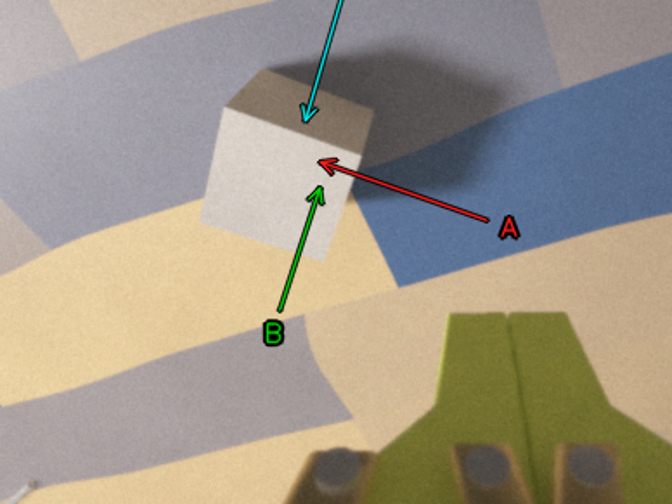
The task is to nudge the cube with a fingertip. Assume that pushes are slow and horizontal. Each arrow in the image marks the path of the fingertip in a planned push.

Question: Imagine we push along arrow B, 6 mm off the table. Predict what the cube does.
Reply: It slides, and turns counterclockwise by about 20° (seen from above).
